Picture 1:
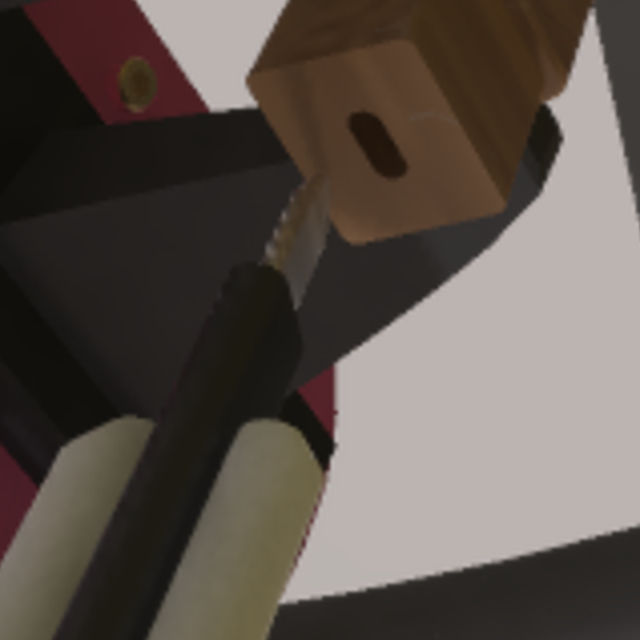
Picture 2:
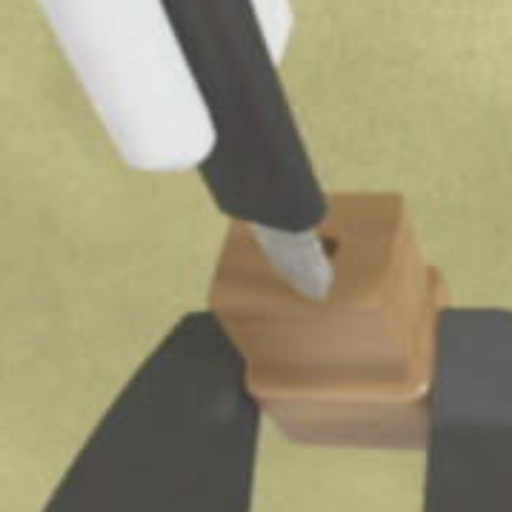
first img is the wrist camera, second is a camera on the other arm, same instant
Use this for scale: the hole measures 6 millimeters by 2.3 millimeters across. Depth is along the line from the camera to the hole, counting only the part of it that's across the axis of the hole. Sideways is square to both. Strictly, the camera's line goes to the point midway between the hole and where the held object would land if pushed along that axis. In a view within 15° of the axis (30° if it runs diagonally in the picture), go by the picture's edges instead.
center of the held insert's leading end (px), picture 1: (324, 182)
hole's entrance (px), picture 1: (377, 145)
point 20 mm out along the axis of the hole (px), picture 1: (271, 397)
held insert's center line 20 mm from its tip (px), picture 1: (211, 437)
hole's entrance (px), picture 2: (304, 247)
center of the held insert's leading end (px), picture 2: (314, 294)
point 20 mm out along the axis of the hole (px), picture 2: (225, 64)
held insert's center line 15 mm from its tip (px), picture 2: (252, 166)
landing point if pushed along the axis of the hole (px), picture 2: (314, 295)
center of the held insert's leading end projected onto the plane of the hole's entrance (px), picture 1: (325, 181)
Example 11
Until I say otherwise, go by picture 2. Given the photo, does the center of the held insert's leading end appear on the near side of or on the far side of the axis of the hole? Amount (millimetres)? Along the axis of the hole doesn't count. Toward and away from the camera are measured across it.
near side, 5 mm
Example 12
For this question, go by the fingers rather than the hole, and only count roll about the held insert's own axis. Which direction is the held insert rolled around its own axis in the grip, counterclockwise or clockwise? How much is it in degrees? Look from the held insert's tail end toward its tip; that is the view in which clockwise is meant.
0°
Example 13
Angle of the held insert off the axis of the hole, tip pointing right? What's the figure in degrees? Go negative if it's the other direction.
0
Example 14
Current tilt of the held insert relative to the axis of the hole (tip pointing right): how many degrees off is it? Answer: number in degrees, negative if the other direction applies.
0
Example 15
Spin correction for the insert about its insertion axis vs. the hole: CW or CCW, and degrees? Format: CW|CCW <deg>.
CCW 17
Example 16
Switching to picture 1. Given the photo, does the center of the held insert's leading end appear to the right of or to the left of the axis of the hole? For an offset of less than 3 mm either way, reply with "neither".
neither
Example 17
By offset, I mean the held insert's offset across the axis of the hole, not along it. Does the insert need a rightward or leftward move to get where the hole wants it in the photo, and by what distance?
Rightward, 2 mm
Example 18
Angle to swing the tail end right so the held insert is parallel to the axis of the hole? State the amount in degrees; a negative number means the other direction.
0
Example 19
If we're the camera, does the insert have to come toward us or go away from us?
toward us
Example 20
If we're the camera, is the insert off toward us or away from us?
away from us
